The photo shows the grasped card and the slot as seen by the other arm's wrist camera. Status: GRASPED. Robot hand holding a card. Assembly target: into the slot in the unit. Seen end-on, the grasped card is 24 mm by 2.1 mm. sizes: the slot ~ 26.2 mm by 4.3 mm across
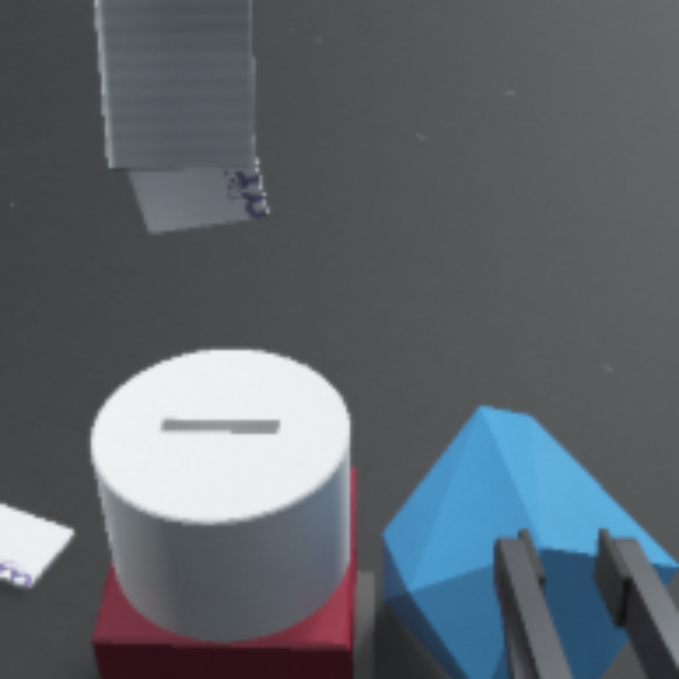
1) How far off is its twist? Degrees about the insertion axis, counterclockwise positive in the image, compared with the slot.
+7
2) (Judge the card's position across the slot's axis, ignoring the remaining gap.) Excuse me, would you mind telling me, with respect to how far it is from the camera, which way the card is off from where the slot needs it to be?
Too far from the camera
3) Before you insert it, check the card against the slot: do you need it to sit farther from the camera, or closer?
Closer
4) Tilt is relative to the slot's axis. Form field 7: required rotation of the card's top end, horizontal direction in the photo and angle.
Right, 7°
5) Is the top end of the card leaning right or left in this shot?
Left.
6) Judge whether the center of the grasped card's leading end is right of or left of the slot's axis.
right
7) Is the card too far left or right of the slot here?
right
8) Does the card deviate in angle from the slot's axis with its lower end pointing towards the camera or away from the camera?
away
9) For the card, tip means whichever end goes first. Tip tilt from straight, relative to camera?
18° away from the camera.
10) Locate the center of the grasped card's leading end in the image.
(208, 221)
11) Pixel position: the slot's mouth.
(219, 426)
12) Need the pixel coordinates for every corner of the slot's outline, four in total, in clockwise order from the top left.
(162, 418), (279, 420), (278, 433), (159, 431)
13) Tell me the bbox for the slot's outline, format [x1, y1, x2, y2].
[159, 418, 279, 433]
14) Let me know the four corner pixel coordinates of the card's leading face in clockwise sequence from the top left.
(149, 226), (267, 209), (267, 217), (149, 234)
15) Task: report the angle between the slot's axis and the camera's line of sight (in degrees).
48°
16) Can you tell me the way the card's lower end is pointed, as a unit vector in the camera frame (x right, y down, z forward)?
[0.11, 0.51, 0.85]
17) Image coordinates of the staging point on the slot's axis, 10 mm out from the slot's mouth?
(216, 391)
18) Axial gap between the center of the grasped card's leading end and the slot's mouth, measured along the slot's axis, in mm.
46 mm
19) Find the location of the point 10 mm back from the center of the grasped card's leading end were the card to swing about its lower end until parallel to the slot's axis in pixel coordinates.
(204, 178)
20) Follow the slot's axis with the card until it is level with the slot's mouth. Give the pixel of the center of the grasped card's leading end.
(225, 396)
